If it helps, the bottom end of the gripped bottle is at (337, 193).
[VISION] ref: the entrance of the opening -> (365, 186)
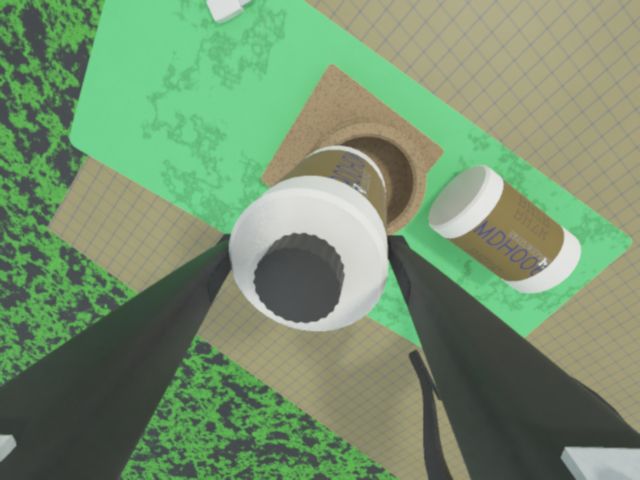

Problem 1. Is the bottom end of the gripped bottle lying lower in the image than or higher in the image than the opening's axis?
Lower

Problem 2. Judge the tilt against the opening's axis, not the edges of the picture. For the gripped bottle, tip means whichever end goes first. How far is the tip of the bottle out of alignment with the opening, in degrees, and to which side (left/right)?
6 degrees, right

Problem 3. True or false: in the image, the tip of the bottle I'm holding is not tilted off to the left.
True

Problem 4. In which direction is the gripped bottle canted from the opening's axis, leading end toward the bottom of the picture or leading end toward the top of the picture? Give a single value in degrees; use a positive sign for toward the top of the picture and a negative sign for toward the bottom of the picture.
3

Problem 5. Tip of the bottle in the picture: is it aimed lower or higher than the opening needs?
higher

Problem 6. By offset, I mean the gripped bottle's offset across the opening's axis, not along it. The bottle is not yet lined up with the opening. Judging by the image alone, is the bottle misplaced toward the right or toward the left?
Toward the left

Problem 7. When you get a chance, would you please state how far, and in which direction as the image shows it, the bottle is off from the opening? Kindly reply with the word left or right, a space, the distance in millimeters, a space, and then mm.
left 18.2 mm
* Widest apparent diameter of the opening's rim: 97 px
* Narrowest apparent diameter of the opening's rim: 93 px
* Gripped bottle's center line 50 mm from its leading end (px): (325, 221)
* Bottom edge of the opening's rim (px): (362, 231)
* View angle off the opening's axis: 13 deg
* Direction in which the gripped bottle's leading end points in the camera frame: [0.18, -0.42, 0.89]

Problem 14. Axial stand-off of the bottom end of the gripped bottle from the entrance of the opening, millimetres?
Unclear from nearly end-on: about 2 to 24 mm. A look from the side would help.
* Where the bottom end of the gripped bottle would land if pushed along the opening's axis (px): (337, 191)
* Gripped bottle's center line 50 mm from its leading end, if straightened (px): (335, 218)
